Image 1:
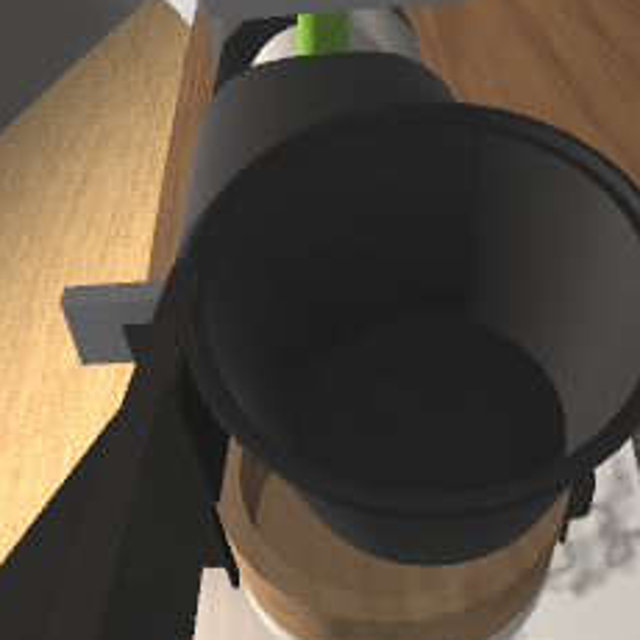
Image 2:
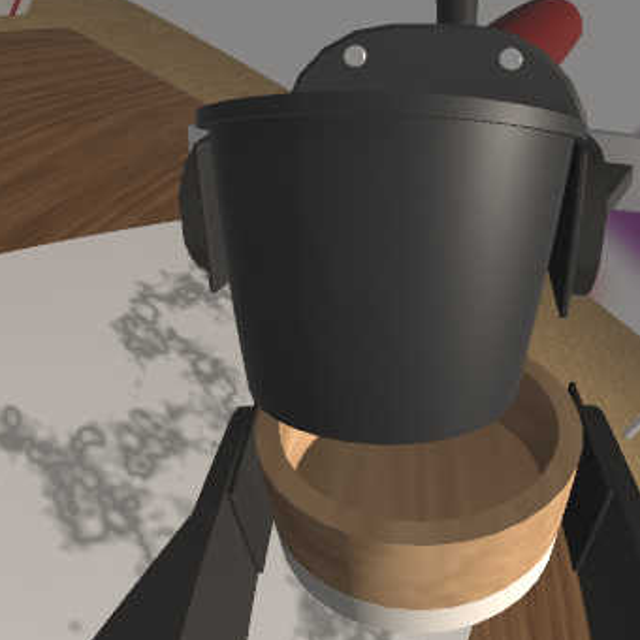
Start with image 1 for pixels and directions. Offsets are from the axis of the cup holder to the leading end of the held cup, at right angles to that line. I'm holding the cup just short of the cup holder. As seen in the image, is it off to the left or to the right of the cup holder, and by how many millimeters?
To the right, 5.5 mm
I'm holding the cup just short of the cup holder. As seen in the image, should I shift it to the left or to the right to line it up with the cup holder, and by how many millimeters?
To the left, 5.5 mm
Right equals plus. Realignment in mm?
-5.5 mm
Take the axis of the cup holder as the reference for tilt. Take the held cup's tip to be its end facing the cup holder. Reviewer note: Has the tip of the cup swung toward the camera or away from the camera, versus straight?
The tip has swung 12.4° away from the camera.
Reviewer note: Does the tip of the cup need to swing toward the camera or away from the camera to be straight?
The tip needs to swing 12.4° toward the camera.
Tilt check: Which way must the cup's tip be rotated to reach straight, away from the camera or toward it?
The tip must be rotated 12.4° toward the camera.
